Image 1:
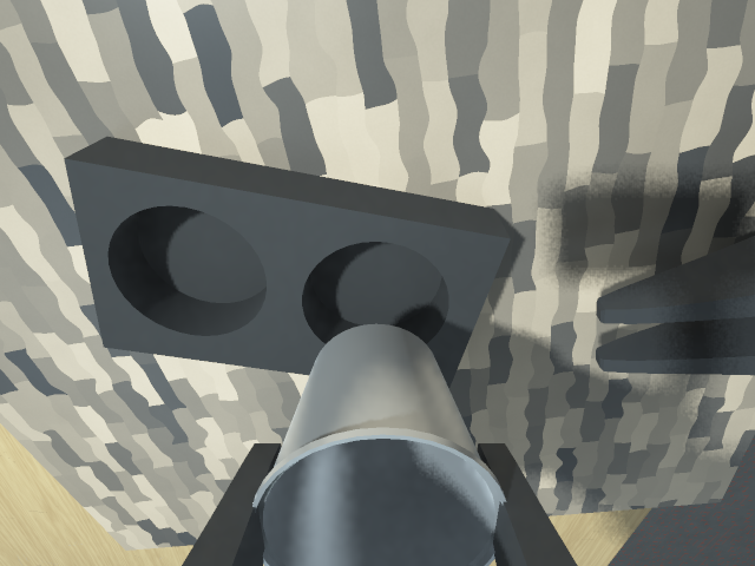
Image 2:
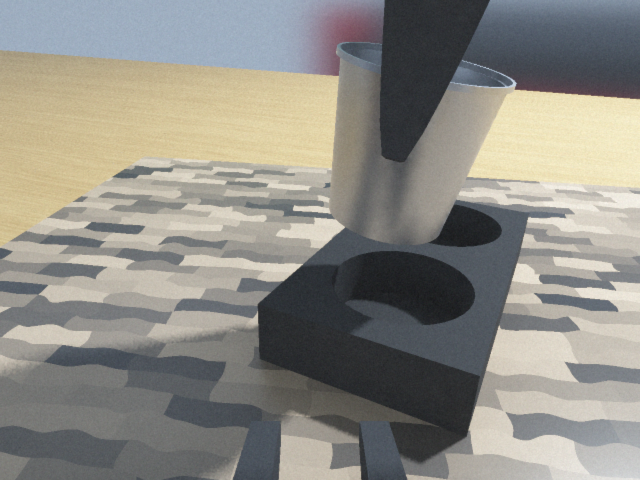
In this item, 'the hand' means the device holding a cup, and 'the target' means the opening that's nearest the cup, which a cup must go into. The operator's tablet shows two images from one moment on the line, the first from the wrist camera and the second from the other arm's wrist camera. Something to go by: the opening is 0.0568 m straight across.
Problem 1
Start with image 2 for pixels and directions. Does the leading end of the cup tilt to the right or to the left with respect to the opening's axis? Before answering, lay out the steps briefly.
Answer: Leading end at [384, 215]
20 mm back along its center line: [397, 166]
If it were straight, that would be at [389, 164]
The difference has a component of 8.5 px to the right
At about 2.79 px/mm, that's 8.5 / 2.79 = 3.0 mm
Its back end leans asin(3.0 / 20) = 9° that way, so its leading end points to the left
Answer: left
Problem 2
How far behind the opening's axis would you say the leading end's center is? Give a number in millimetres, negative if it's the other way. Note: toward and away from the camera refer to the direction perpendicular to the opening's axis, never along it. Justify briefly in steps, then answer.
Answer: Image 2: leading end at [384, 215], opening at [402, 283]
Image 1: leading end at [375, 378], opening at [375, 306]
Let g be the gap along the axis, d the offset away from image 2's camera, and s the offset to the right in image 2
s ≈ -9.6 mm
In image 2 it looks 24.8 mm out along the axis: 0.86 g + 0.5 d + 0.01 s = 24.8
In image 1 it looks 0.3 mm across the axis (right is positive): -0.99 d - 0.11 s = 0.3
Solving: g = 28.5 mm, d = 0.8 mm
Answer: 0.8
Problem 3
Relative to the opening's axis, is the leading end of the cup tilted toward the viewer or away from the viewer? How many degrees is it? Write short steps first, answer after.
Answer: Leading end at [384, 215]
20 mm back along its center line: [397, 166]
If it were straight, that would be at [389, 164]
The difference has a component of 0.6 px toward the viewer
At about 0.81 px/mm, that's 0.6 / 0.81 = 0.7 mm
Its back end leans asin(0.7 / 20) = 2° that way, so its leading end points away from the viewer
Answer: away, 2°
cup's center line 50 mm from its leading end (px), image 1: [379, 508]
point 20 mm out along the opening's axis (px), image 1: [375, 340]
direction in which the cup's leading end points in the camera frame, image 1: [-0.03, -0.42, 0.91]
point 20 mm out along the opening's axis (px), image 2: [407, 238]
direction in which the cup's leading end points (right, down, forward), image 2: [-0.17, 0.85, 0.49]
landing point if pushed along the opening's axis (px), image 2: [378, 279]
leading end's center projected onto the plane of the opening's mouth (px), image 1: [376, 325]
